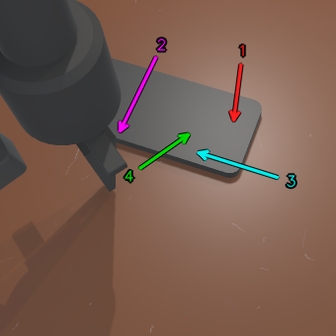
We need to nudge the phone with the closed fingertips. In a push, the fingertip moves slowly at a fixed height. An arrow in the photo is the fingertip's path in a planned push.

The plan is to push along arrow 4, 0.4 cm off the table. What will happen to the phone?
It slides, and turns counterclockwise by about 20° (seen from above).
